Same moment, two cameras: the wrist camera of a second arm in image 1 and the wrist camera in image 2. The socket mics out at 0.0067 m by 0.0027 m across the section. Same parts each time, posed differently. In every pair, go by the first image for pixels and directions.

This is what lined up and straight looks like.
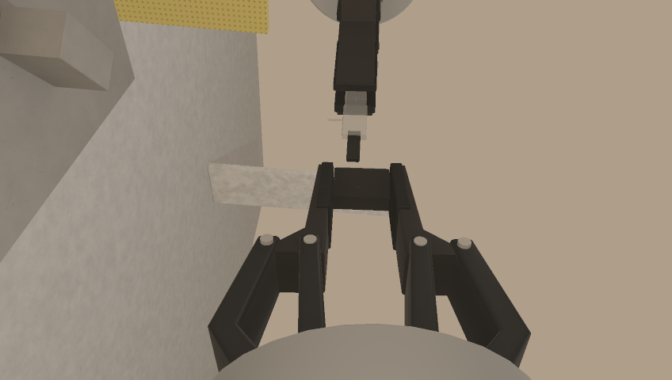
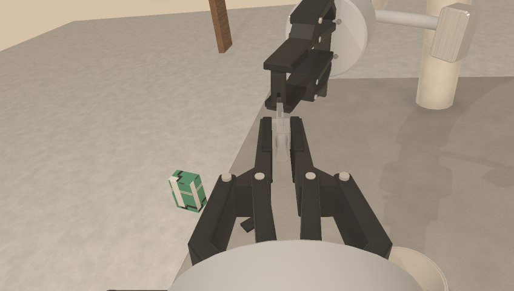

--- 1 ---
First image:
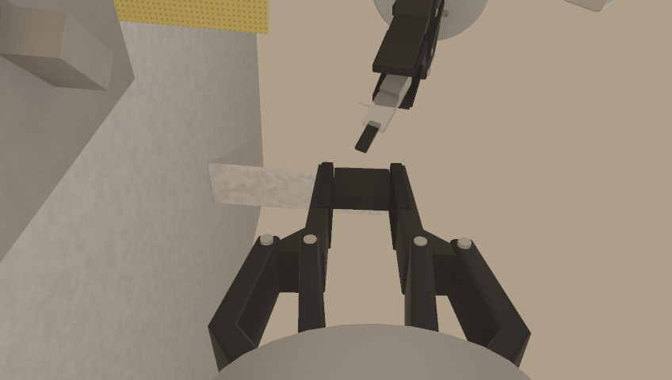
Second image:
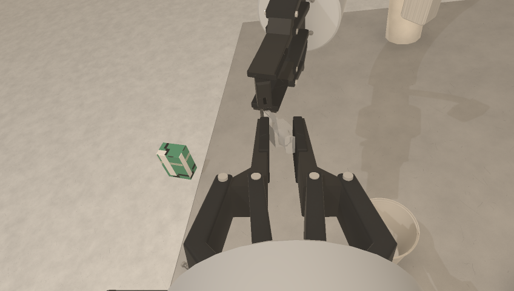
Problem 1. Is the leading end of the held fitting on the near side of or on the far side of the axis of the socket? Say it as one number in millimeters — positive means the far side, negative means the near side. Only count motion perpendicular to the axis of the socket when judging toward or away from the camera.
+4.4
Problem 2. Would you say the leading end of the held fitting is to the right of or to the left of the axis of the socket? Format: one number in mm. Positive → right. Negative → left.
+3.5
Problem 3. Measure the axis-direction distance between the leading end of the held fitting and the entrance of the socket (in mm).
17.0 mm

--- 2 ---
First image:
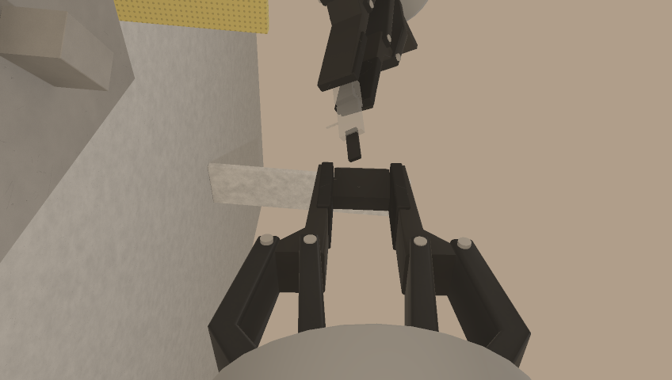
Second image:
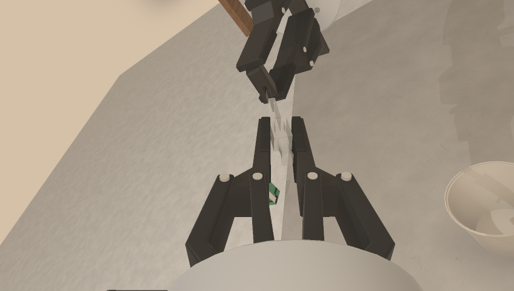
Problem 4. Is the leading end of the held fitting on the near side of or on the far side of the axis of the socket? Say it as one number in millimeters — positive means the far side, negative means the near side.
-1.6
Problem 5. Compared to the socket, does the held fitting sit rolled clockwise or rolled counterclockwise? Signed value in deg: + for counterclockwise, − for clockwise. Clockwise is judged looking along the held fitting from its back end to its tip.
-29
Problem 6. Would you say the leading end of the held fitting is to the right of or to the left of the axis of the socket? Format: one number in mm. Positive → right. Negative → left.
+1.0
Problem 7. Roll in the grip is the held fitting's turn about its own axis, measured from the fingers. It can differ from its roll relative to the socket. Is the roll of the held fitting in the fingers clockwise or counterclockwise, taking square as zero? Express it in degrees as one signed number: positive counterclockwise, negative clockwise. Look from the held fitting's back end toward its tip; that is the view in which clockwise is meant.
-1
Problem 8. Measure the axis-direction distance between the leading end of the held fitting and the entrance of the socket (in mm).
6.7 mm

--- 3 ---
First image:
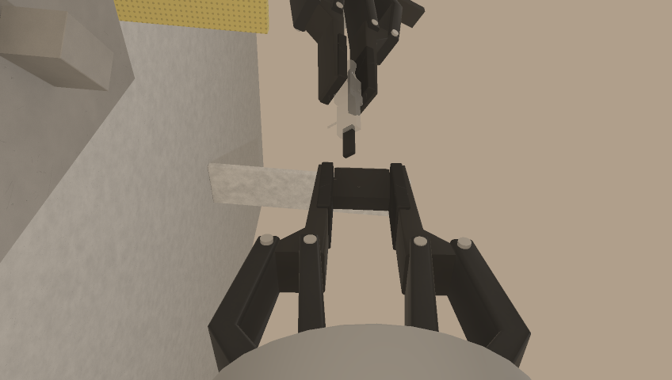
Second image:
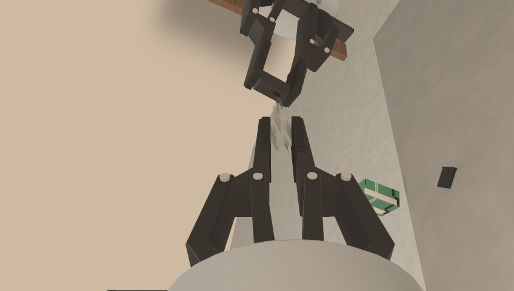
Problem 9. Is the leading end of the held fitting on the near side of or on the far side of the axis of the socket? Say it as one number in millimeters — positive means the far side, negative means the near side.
+0.1
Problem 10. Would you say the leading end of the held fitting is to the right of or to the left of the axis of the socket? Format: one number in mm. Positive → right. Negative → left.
-2.0
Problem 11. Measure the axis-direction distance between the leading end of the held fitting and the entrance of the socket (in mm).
10.4 mm
